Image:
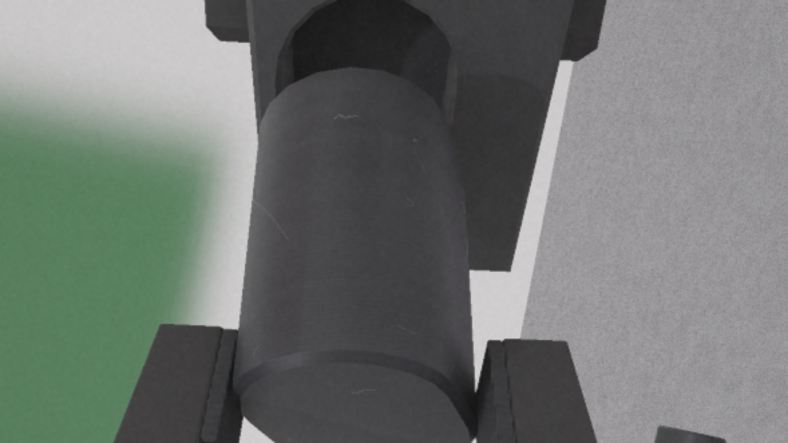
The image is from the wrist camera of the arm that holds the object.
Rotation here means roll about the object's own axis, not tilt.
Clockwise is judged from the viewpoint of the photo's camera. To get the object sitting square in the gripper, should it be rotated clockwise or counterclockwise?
Clockwise

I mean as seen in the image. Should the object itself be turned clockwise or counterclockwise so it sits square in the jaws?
Clockwise
